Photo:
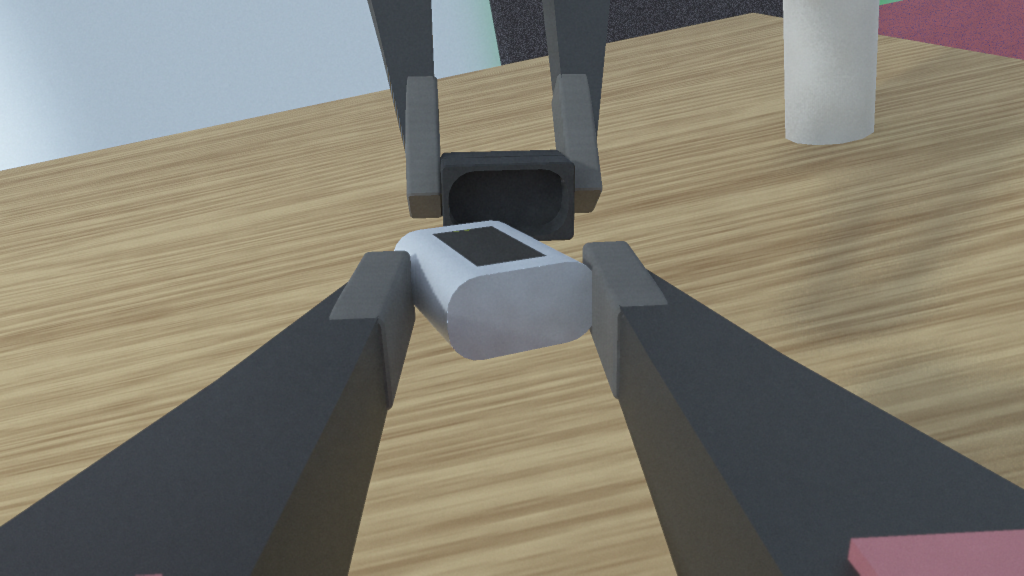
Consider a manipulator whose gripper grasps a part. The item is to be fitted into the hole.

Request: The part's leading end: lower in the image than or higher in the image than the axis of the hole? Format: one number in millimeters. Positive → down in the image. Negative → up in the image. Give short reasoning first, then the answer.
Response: Leading end at (456, 258), hole at (509, 203)
Gap along the axis ≈ 23.7 mm
Pushed straight in, it lands at (454, 231)
Its miss has a component of 26.7 px down in the image
Scale that way ≈ 3.97 px/mm
Offset = 26.7 / 3.97 = 6.7 mm
=> 6.7
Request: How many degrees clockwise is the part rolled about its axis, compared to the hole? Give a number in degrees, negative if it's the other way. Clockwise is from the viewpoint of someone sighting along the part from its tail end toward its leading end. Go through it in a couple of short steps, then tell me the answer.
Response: Across its leading end, its midline runs from (454, 225) to (458, 291)
Matched to the hole, that would run from (455, 225) to (458, 291)
So it's rolled about 1° counterclockwise
=> -1
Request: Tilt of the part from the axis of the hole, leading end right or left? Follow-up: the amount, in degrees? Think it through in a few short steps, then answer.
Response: Leading end at (456, 258)
30 mm back along its center line: (511, 299)
If it were straight, that would be at (460, 307)
The difference has a component of 50.8 px right
At about 5.69 px/mm, that's 50.8 / 5.69 = 8.9 mm
Its tail end leans asin(8.9 / 30) = 17° that way, so its leading end points left
=> 17° left
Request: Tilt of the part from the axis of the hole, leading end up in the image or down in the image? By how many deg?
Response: 1° down
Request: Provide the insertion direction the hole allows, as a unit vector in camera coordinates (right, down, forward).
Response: [-0.10, -0.32, 0.94]
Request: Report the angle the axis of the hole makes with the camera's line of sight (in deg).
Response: 13
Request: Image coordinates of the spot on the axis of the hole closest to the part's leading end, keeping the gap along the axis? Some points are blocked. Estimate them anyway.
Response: (519, 226)
